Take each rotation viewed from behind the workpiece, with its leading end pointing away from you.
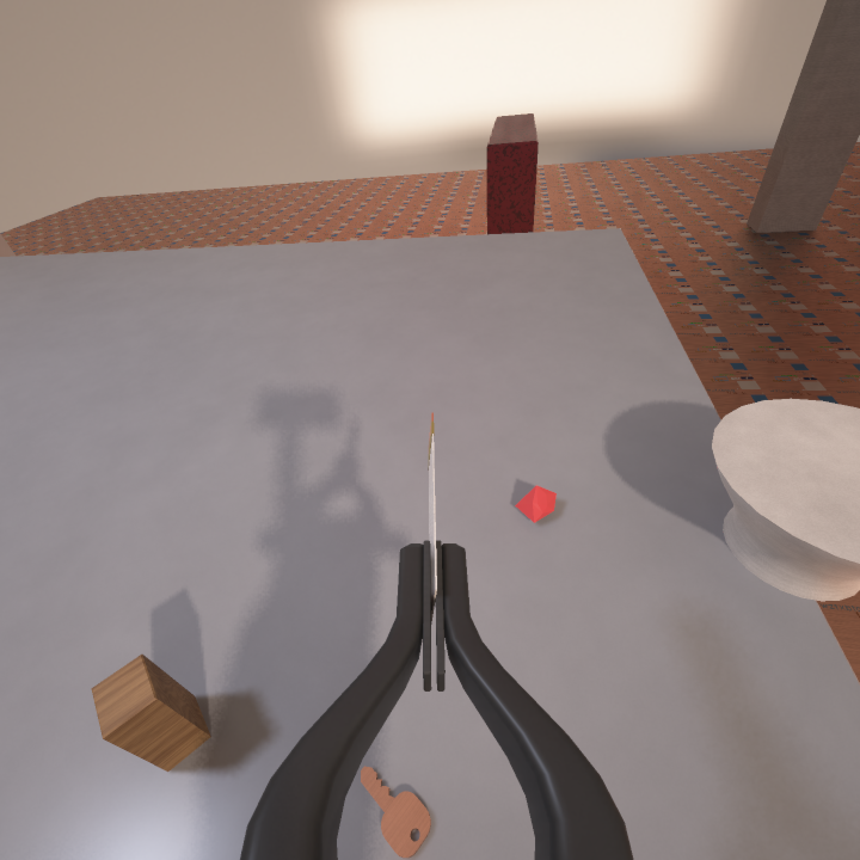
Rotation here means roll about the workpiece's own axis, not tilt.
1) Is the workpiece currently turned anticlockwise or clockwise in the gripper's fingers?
clockwise
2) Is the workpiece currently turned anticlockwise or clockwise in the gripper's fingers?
clockwise
